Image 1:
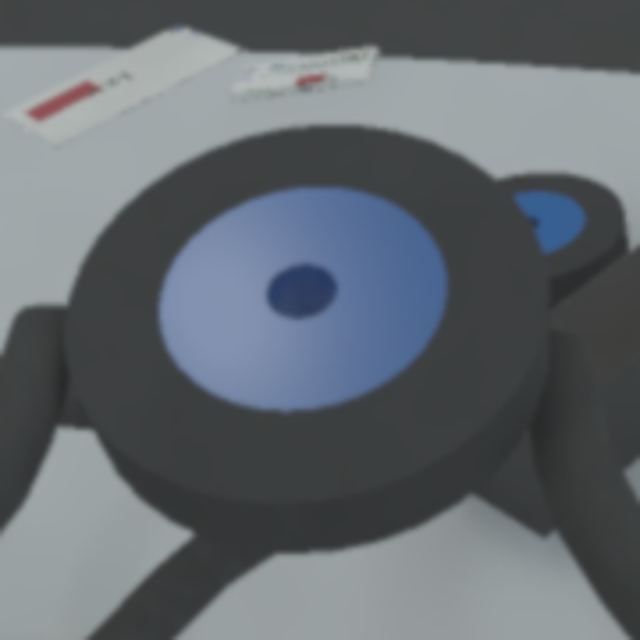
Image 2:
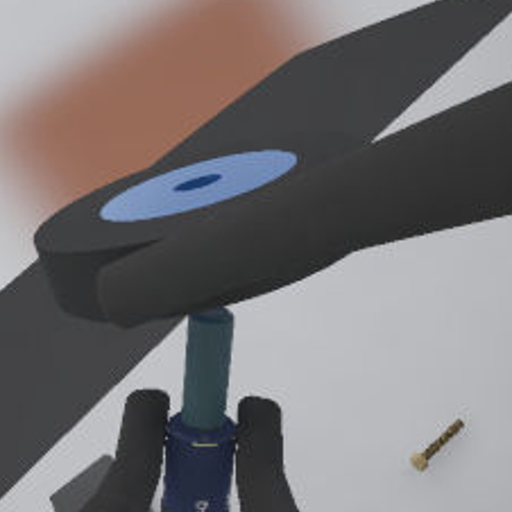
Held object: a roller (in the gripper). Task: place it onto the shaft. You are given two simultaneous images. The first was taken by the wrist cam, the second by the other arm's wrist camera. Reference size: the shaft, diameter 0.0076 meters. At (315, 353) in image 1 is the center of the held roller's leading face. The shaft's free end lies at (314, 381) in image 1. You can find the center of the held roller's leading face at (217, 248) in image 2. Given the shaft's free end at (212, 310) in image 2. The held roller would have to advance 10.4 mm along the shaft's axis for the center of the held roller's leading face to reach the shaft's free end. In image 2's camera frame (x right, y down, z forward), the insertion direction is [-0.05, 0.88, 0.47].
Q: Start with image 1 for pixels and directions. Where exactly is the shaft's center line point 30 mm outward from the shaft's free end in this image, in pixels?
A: (314, 288)
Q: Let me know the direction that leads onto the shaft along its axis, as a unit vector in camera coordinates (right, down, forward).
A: [0.04, 0.33, 0.94]
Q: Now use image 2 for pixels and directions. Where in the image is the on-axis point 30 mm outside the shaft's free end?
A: (226, 125)
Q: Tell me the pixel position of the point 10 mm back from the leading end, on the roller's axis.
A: (199, 189)
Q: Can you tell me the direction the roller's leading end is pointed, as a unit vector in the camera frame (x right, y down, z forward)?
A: [0.29, 0.84, 0.46]
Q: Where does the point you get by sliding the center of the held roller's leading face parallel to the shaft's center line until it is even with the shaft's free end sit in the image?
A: (212, 310)
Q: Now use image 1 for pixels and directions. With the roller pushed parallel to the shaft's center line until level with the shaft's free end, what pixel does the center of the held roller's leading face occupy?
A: (314, 381)
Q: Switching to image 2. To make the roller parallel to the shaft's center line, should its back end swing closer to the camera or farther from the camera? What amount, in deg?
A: 2 degrees farther
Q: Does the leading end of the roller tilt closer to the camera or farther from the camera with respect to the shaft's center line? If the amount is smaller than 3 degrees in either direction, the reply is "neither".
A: neither
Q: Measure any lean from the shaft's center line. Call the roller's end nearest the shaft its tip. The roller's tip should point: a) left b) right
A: a
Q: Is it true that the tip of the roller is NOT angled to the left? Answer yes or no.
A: yes
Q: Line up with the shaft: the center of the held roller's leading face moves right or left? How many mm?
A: 0.0 mm
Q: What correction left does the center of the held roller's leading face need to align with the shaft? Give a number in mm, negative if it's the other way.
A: 0.0
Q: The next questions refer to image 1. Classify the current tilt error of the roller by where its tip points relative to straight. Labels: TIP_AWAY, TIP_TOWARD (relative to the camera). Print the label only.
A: TIP_TOWARD
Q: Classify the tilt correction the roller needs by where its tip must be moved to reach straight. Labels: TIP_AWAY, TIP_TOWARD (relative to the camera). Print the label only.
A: TIP_AWAY
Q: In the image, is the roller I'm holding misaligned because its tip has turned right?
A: Yes
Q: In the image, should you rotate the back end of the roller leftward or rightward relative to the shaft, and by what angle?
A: Rightward, 8°
